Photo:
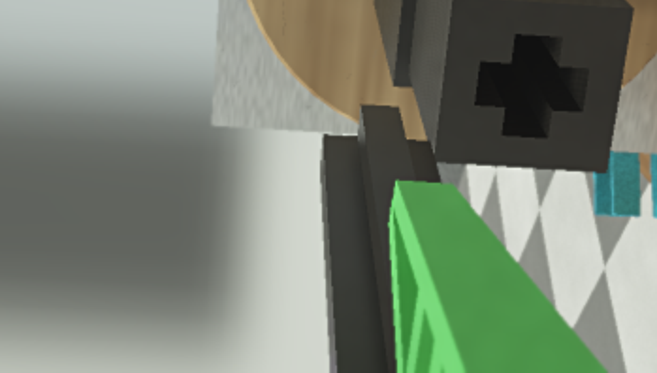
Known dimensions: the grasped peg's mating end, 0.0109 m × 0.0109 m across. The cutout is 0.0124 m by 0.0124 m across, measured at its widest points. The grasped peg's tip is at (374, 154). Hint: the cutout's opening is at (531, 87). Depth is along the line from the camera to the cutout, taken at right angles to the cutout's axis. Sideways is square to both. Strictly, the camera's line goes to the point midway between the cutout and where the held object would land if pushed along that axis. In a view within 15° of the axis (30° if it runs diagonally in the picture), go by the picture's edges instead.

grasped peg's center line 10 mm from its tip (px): (383, 206)
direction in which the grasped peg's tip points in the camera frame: [-0.01, -0.25, 0.97]
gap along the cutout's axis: 12.3 mm
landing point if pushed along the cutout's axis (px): (366, 102)
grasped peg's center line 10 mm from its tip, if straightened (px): (383, 207)

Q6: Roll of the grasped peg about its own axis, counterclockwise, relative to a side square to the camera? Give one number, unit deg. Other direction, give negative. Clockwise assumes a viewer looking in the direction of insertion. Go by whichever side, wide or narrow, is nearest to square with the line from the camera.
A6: -14

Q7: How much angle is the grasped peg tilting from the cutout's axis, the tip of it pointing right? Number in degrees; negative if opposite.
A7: 0
